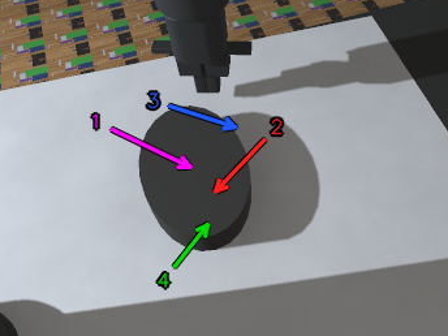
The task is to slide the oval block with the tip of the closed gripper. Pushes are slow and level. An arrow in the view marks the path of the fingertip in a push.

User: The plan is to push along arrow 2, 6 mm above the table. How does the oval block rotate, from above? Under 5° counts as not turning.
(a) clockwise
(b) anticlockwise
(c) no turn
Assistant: a
